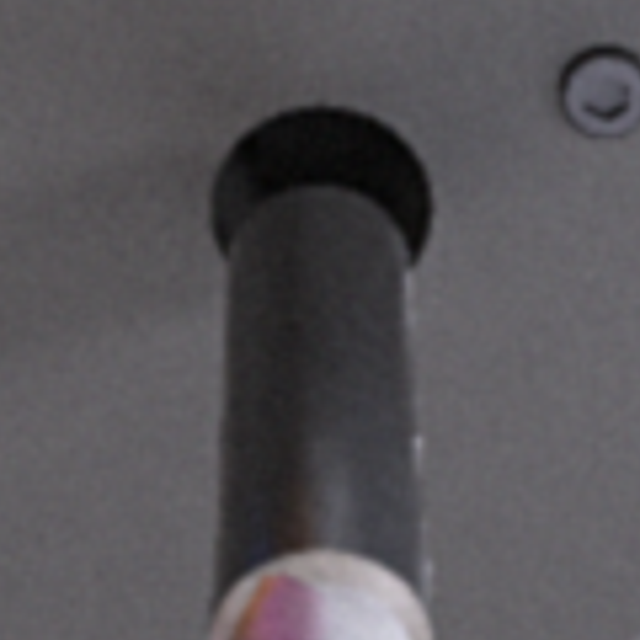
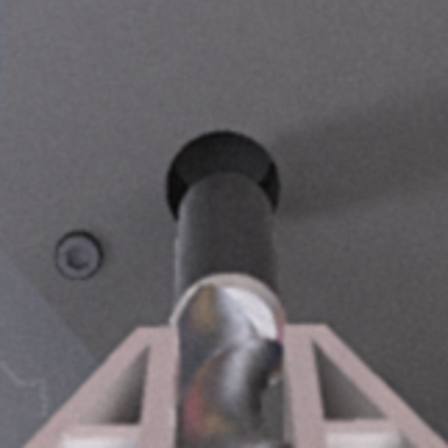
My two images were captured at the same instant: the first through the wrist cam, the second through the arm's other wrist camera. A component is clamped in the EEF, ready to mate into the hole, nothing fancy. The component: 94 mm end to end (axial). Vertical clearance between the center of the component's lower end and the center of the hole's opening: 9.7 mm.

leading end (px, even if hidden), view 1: [317, 264]
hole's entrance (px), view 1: [321, 210]
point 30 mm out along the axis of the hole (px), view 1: [326, 454]
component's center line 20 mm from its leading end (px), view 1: [319, 432]
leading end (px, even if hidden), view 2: [225, 217]
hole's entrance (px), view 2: [222, 187]
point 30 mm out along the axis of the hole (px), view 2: [223, 256]
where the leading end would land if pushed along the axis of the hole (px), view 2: [225, 196]
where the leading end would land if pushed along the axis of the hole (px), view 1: [316, 193]
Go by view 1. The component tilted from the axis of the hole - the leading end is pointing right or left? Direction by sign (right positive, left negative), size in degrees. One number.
0
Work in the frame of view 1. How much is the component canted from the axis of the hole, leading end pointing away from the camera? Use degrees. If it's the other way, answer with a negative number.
0
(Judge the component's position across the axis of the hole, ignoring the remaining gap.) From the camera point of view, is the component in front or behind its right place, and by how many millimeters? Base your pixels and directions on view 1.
In front, 1.0 mm
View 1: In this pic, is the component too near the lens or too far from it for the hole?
Too near
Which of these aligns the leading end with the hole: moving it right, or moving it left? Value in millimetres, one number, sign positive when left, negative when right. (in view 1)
-0.3
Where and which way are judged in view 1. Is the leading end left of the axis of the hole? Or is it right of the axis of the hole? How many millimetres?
0.3 mm left
